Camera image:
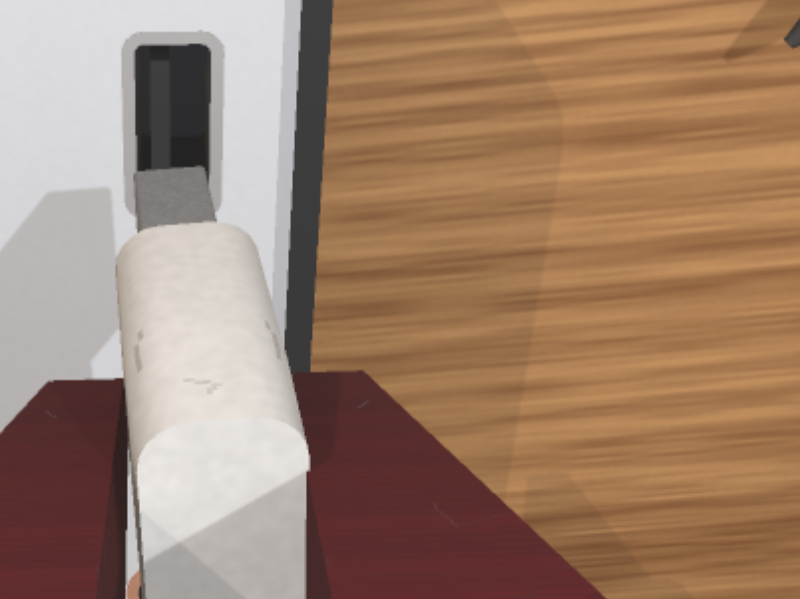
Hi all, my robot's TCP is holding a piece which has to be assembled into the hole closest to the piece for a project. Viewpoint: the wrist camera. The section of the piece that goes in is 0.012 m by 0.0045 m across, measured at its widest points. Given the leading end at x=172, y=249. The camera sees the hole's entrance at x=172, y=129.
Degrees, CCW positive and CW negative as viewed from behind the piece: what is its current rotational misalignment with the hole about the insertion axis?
2°

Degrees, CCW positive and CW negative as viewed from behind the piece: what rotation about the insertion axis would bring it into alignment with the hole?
-2°

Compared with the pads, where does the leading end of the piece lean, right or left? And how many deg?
Left, 5°

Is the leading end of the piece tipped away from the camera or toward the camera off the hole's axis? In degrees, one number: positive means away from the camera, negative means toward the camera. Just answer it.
0

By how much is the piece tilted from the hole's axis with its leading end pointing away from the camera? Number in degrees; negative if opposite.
0

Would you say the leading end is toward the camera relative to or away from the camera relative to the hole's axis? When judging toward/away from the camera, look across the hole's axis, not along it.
Away

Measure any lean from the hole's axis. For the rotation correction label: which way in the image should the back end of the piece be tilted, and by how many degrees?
Left, 5°

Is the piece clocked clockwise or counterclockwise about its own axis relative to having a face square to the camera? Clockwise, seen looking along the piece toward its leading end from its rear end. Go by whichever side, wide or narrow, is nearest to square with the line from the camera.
Clockwise

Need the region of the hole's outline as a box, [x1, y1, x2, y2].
[134, 43, 211, 208]

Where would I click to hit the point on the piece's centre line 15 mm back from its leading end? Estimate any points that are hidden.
x=195, y=385

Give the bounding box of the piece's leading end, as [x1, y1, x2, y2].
[132, 164, 210, 329]

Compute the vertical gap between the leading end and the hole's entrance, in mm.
11.3 mm

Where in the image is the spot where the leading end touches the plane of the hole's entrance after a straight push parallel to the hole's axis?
x=172, y=169
